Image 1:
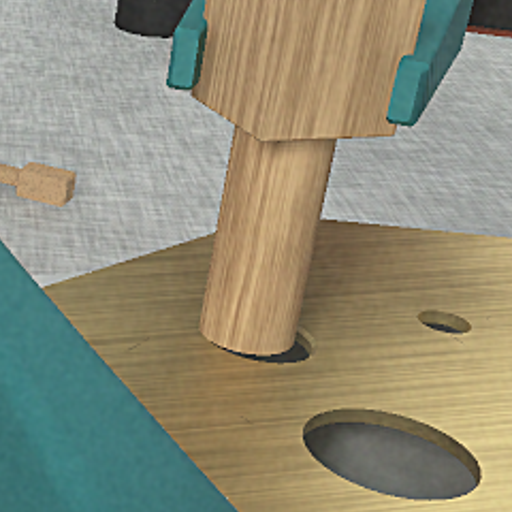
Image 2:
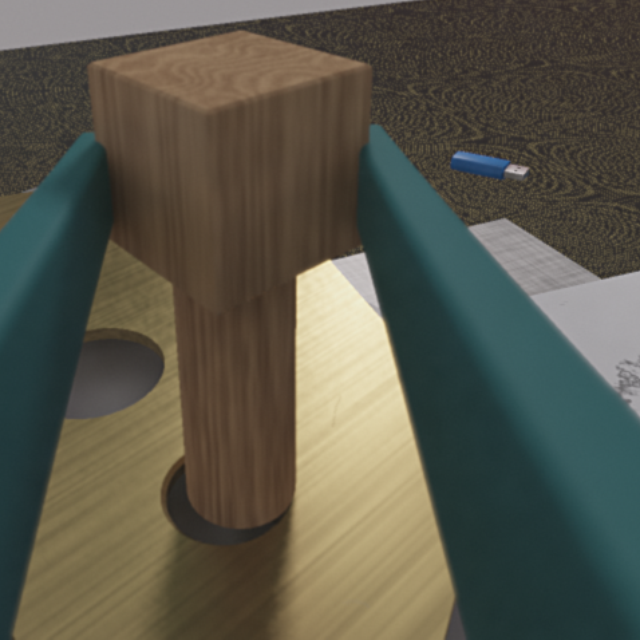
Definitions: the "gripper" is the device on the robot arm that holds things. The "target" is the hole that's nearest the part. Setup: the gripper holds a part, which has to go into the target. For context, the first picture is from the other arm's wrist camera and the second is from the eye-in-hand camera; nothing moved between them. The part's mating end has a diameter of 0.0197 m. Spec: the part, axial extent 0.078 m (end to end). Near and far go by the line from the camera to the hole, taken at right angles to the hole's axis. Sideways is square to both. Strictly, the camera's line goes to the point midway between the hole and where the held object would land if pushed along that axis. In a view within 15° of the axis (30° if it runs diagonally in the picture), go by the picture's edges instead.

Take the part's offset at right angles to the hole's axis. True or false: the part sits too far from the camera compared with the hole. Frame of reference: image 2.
True
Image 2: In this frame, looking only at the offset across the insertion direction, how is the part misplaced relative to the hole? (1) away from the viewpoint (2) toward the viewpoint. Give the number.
1
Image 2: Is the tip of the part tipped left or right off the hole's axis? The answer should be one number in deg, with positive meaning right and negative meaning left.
-0.9
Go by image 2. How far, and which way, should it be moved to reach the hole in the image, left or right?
3 mm left
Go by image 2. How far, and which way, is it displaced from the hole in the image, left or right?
3 mm right
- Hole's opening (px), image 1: (258, 335)
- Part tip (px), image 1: (246, 333)
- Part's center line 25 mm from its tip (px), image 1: (266, 227)
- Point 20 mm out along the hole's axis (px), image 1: (277, 252)
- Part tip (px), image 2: (241, 482)
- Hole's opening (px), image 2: (227, 488)
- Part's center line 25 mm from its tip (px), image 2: (237, 370)
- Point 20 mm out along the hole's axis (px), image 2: (221, 399)
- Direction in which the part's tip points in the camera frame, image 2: [0.02, 0.92, 0.39]
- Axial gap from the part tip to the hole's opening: 0.0 cm
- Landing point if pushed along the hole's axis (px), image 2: (241, 484)
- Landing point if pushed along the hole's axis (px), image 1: (245, 334)
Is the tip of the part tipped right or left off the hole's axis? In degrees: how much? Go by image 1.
0.9° right
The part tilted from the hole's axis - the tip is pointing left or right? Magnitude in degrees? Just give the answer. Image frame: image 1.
0.9° right
